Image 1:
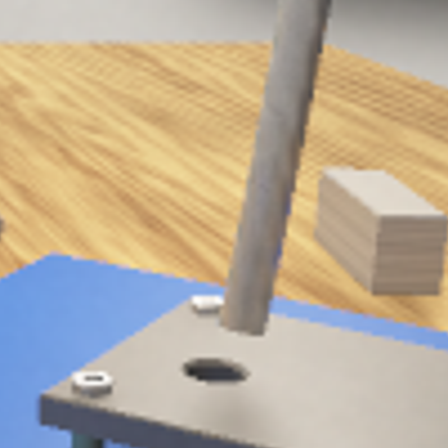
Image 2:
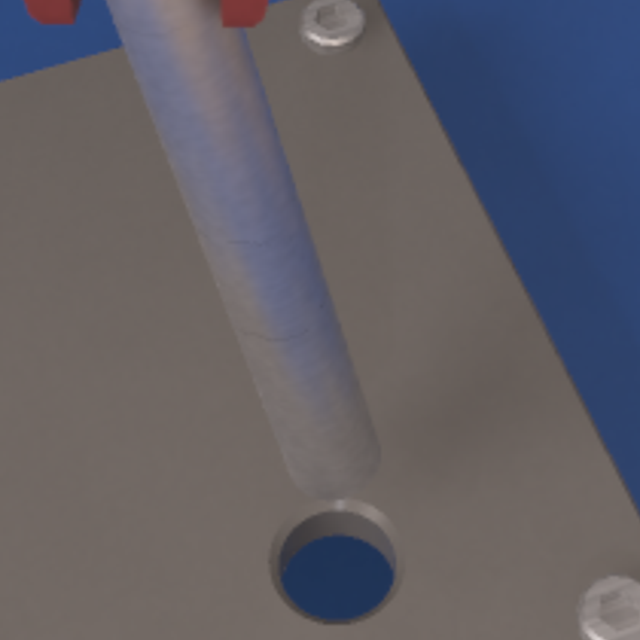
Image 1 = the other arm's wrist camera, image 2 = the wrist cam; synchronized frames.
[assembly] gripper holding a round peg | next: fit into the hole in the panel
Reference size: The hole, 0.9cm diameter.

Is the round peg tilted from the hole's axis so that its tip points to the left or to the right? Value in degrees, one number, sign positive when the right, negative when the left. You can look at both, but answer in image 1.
-7
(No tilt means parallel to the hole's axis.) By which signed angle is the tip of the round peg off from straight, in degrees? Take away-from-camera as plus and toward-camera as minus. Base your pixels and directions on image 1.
-7°
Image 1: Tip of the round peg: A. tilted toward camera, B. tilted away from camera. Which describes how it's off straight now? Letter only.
A
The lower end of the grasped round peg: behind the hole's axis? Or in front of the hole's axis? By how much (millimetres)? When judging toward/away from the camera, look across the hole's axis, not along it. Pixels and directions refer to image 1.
In front, 3 mm
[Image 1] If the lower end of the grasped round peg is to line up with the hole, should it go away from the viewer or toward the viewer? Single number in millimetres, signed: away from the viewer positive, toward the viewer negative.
+3
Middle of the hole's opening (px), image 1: [215, 370]
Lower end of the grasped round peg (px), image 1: [241, 328]
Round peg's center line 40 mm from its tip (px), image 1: [295, 55]
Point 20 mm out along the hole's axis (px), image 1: [226, 240]
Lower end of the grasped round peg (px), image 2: [334, 457]
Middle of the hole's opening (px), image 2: [337, 560]
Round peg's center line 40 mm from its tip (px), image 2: [215, 123]
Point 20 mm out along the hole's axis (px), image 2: [331, 421]
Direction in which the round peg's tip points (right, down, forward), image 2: [0.19, 0.70, 0.69]
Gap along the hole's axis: 8 mm
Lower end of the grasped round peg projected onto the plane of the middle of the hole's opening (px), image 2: [336, 509]
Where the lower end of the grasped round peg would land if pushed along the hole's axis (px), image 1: [236, 379]
